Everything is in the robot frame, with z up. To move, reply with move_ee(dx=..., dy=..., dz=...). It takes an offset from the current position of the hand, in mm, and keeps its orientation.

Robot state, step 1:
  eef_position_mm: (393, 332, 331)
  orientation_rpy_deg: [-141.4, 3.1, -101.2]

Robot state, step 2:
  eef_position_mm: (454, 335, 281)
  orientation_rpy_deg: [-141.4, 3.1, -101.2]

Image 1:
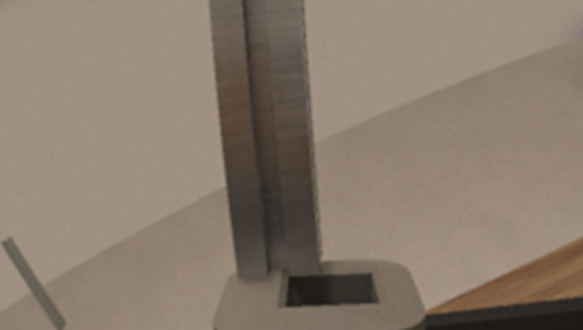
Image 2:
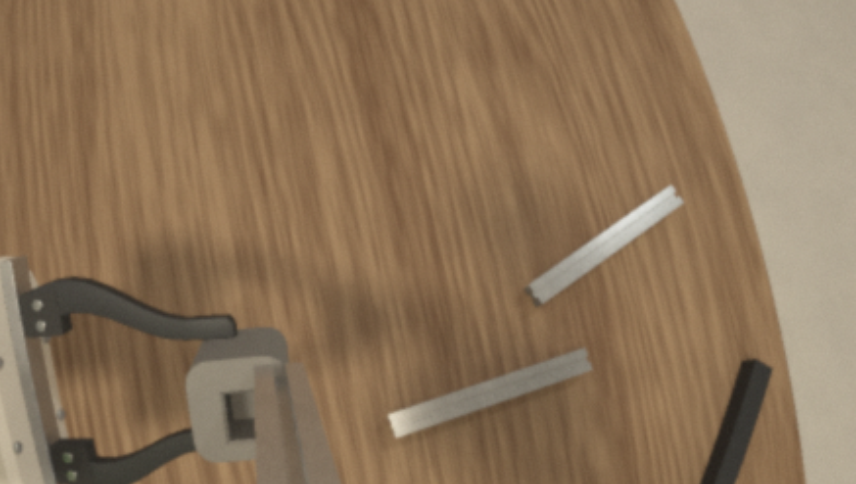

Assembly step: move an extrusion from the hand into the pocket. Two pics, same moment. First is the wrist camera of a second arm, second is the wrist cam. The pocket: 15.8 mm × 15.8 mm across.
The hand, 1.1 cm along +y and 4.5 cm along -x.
move_ee(dx=-45, dy=11, dz=0)
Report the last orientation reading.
[-141.4, 3.1, -101.2]
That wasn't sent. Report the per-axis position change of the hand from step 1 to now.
(61, 3, -50)
